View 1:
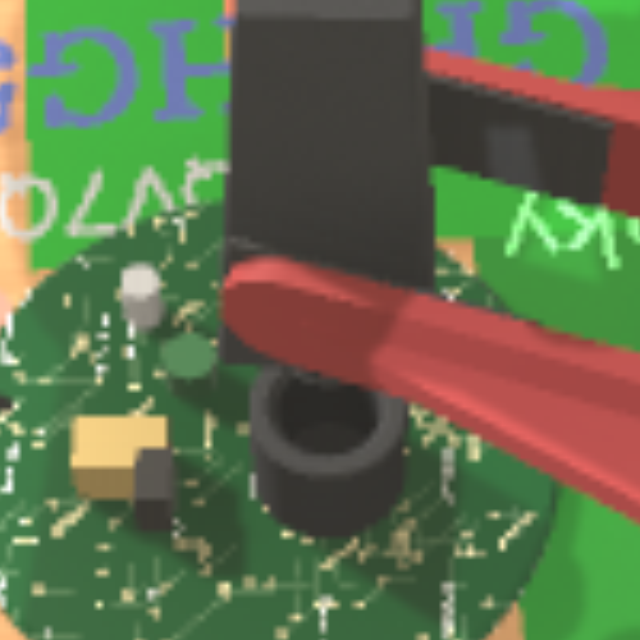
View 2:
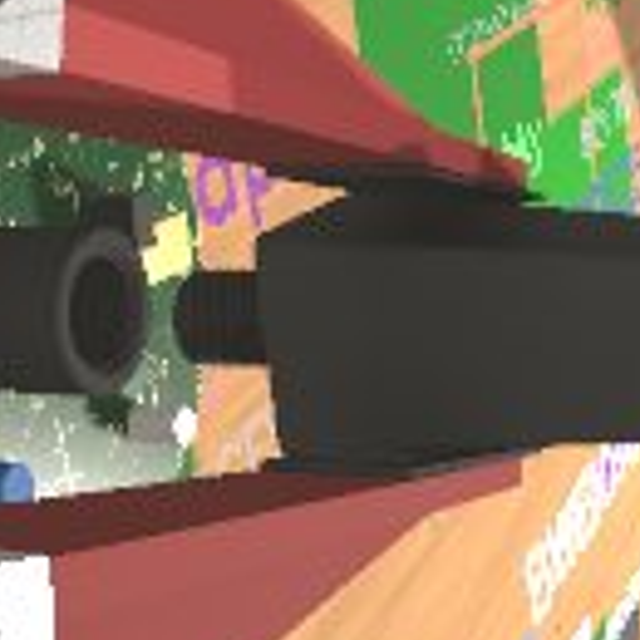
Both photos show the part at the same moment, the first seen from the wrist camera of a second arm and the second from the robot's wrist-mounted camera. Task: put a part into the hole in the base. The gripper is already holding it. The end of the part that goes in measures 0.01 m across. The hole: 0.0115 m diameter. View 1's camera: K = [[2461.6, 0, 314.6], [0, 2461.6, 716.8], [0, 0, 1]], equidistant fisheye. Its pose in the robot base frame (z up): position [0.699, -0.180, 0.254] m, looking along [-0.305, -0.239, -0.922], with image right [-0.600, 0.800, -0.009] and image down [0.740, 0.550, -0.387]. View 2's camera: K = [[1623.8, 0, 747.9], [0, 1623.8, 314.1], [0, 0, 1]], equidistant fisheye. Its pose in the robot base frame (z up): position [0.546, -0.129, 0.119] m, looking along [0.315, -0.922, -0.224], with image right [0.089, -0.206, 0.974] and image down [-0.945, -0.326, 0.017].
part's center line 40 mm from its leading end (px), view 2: [567, 324]
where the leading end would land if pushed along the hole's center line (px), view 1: [329, 402]
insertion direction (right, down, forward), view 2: [-0.97, -0.02, 0.22]
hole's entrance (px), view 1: [328, 405]
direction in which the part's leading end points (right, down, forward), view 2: [-0.97, -0.02, 0.22]
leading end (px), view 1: [328, 350]
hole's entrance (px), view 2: [107, 311]
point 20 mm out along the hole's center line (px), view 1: [327, 309]
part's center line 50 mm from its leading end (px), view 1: [326, 60]
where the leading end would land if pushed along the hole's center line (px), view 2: [107, 315]
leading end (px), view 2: [196, 317]
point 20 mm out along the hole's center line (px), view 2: [270, 315]
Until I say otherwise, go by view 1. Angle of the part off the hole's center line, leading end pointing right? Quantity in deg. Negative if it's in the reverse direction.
0
